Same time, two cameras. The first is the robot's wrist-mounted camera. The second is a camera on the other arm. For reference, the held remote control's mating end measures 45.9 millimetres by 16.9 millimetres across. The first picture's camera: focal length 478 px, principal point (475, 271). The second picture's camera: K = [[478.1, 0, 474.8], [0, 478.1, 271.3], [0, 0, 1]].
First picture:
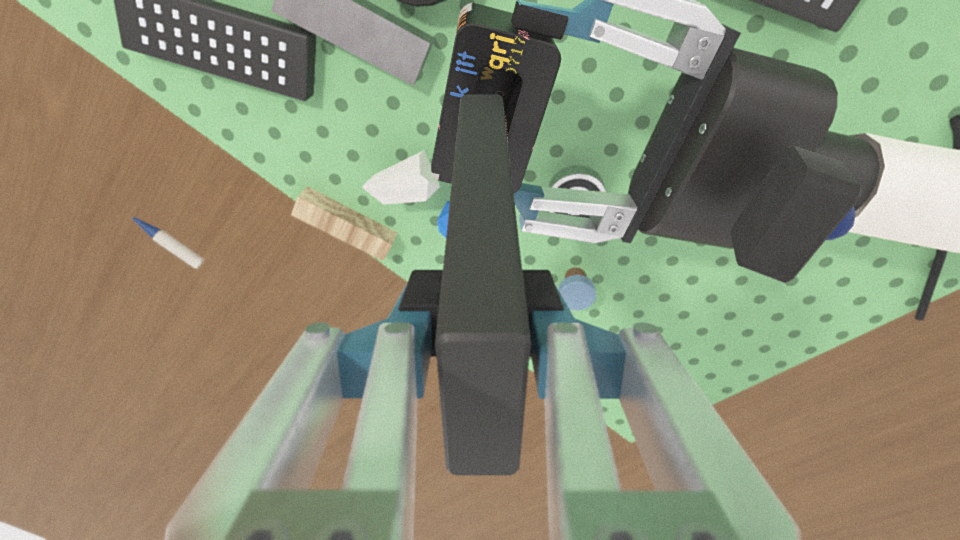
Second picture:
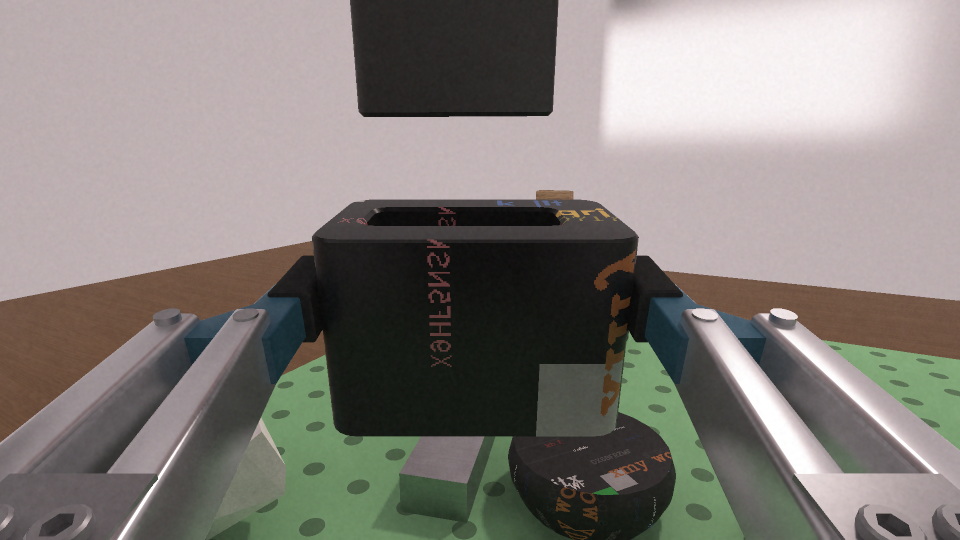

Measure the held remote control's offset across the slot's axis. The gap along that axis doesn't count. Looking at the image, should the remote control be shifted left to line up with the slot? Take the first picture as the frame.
No

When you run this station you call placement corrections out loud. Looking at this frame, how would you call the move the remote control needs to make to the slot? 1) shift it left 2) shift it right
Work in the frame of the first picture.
2

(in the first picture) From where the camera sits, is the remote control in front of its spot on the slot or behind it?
behind

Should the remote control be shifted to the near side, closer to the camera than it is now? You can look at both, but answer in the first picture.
Yes

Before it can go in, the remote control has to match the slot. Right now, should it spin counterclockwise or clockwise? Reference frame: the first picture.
clockwise

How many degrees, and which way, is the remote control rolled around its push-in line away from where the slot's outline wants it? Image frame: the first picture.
14° counterclockwise.
